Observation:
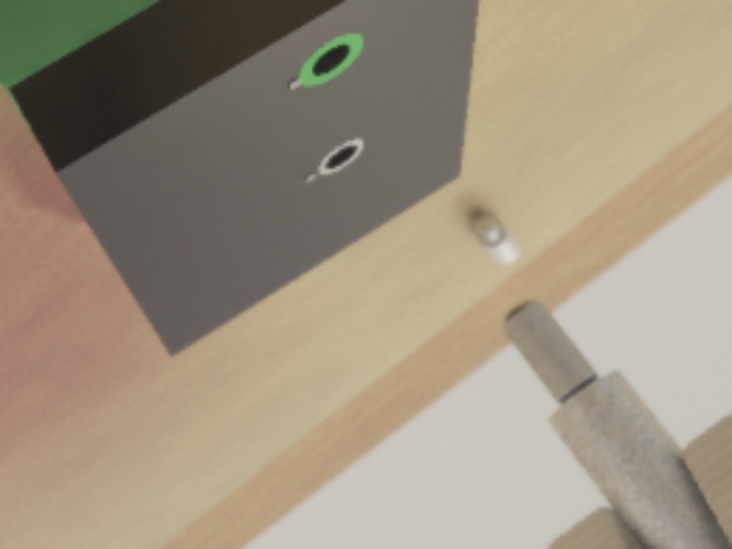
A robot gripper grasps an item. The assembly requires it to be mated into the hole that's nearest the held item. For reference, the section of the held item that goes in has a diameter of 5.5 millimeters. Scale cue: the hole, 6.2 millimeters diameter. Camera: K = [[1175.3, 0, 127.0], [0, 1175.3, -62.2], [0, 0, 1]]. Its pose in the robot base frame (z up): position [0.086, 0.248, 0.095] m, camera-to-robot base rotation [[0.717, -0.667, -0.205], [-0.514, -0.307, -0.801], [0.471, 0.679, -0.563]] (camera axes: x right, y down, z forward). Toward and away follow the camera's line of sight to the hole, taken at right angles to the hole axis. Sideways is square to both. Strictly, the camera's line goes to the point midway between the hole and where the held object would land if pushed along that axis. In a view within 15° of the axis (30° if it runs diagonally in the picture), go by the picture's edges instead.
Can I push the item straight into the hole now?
No. Shift the item 0.6 mm to the right and 1.7 mm further from the camera. Then push it straight in.

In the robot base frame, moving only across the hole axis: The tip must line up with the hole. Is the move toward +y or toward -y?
-y

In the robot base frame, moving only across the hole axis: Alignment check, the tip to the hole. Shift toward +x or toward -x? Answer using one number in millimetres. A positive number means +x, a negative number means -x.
0.3

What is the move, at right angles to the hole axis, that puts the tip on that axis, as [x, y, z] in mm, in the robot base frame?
[0.3, -1.8, 0.0]

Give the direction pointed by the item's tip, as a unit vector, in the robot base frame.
[0.00, 0.00, -1.00]

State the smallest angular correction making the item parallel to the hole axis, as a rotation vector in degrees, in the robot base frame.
[0, 0, 0]

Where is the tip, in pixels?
(517, 309)

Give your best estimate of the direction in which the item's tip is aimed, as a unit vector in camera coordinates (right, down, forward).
[-0.47, -0.68, 0.56]

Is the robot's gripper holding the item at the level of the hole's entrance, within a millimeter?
No

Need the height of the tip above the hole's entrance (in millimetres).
39.3

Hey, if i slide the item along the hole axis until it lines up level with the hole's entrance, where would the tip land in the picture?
(324, 58)

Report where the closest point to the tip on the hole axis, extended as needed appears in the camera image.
(523, 308)

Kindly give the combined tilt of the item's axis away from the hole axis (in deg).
0
